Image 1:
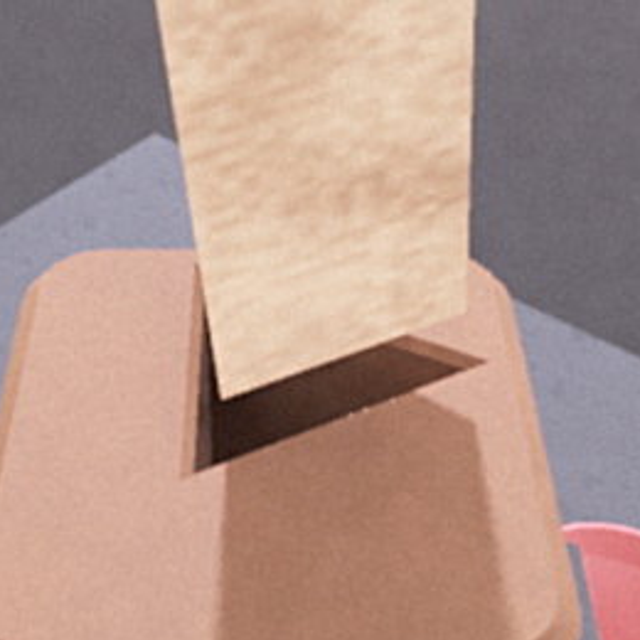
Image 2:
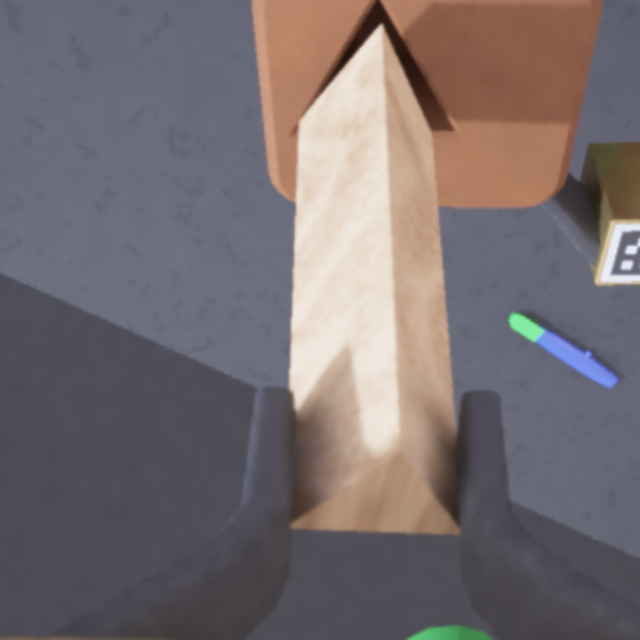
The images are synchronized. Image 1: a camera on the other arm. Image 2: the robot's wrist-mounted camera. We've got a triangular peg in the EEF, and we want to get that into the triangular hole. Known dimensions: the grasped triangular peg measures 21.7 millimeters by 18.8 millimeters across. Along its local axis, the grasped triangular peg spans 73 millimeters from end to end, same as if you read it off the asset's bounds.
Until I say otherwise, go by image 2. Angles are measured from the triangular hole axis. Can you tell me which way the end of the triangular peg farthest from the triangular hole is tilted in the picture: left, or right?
Right
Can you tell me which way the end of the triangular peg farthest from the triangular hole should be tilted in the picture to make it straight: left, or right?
Left
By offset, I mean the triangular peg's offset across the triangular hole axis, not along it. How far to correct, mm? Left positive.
-1.0 mm
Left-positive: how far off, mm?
1.0 mm
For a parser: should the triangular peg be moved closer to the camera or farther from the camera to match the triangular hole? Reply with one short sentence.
It should be moved farther from the camera.
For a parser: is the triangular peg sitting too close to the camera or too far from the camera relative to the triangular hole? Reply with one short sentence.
It is too close to the camera.
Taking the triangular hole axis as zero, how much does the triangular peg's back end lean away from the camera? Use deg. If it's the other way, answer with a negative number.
+6
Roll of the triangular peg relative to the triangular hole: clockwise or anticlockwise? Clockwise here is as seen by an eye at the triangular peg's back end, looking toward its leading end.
Clockwise
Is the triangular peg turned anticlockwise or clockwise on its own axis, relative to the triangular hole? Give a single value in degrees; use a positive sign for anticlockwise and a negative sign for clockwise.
-7
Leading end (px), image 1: [314, 313]
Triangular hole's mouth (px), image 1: [288, 361]
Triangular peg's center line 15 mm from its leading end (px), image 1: [299, 149]
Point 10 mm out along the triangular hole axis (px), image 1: [290, 260]
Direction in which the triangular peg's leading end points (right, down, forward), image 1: [0.10, 0.65, 0.75]
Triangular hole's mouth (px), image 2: [377, 92]
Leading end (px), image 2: [370, 95]
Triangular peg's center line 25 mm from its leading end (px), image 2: [374, 209]
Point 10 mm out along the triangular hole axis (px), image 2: [376, 128]
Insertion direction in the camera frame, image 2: [0.00, -0.78, 0.63]
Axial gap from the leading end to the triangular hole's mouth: 4.3 mm
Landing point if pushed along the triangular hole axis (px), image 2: [371, 80]
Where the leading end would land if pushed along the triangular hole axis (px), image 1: [312, 354]
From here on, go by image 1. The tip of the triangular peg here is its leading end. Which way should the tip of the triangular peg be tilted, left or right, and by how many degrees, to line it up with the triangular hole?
Left, 6 degrees
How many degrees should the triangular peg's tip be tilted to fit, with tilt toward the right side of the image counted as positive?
-6°
